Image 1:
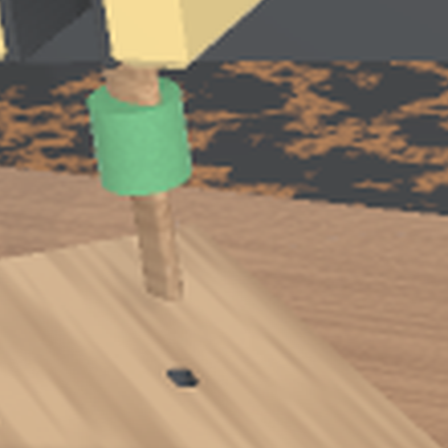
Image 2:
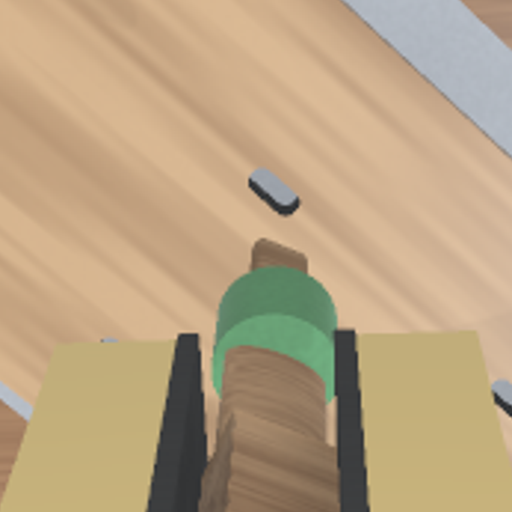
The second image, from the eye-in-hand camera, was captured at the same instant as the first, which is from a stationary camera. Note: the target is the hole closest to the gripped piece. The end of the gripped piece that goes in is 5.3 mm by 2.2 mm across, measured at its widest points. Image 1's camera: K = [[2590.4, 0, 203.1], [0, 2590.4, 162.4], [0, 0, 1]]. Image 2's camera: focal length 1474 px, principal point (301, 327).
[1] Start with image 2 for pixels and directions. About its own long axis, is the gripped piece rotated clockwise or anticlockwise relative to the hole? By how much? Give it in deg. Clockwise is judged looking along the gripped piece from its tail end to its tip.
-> Anticlockwise, 19°
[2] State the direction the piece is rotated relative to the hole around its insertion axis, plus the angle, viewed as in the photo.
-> counterclockwise, 19°
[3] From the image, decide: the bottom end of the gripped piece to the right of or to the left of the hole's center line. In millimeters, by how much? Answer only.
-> Right, 0.5 mm
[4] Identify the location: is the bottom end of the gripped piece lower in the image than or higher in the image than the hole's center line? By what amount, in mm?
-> Lower, 3.3 mm
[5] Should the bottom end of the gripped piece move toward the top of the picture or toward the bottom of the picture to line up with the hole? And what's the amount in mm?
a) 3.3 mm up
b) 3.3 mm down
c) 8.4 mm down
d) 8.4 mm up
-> a
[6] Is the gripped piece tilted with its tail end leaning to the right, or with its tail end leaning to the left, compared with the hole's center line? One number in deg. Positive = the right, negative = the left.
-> -1
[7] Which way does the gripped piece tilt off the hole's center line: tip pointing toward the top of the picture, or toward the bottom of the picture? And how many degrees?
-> Up, 7°
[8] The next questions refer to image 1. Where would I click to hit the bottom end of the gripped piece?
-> (165, 293)
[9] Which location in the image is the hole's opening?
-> (182, 377)
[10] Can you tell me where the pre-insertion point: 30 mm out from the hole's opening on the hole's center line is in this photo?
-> (164, 127)
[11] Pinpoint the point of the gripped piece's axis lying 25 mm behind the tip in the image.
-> (132, 87)
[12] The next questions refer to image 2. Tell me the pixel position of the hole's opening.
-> (274, 192)
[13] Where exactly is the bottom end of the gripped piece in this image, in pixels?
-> (279, 255)
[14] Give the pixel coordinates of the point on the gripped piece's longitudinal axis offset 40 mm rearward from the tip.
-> (271, 476)
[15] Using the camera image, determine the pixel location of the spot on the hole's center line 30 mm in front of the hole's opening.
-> (274, 278)
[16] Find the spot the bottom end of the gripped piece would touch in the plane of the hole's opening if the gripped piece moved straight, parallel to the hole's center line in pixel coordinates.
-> (279, 224)
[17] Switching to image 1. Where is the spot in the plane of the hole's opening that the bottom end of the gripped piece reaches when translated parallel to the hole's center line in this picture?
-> (172, 389)
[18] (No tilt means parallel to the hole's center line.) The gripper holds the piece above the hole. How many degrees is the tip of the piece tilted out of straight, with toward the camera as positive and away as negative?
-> -5°
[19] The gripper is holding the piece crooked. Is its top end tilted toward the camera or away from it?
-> toward
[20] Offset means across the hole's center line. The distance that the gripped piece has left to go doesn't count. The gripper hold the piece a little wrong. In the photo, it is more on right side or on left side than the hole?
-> Left side
